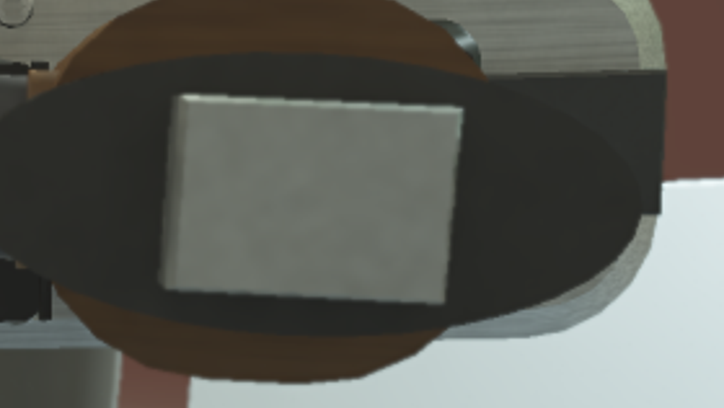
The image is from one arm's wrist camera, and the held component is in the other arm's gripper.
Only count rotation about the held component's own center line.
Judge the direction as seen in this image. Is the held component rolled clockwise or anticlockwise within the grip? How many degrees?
Clockwise, 4°
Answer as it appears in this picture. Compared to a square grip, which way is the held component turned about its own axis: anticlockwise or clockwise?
Clockwise
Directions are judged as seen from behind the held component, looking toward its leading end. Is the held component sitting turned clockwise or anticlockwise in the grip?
Anticlockwise
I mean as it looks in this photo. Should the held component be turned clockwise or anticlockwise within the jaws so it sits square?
Anticlockwise
